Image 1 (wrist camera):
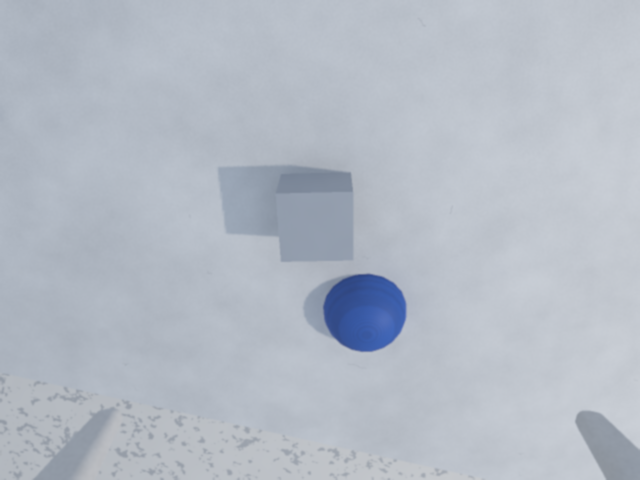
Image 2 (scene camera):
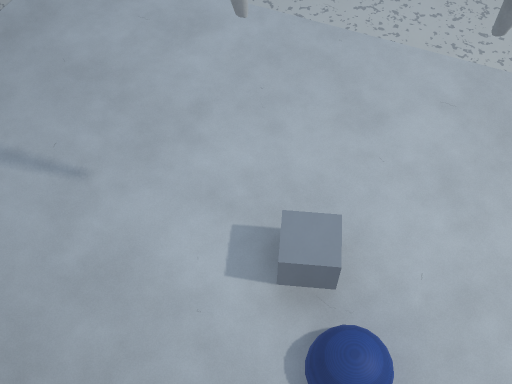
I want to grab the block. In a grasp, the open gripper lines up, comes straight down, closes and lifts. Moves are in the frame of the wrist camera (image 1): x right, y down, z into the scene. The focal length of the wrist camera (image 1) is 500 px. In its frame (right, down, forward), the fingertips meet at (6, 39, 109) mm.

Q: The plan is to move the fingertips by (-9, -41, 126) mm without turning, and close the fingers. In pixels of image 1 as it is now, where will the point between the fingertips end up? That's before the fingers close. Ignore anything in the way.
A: (313, 235)

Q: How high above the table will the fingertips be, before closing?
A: 35 mm

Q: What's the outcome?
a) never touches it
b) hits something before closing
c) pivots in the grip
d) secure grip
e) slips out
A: a

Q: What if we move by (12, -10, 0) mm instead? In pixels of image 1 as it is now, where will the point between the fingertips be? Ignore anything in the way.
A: (402, 369)

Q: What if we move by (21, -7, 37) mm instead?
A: (412, 347)

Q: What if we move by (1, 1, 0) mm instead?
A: (349, 420)

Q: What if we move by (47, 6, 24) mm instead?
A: (516, 406)
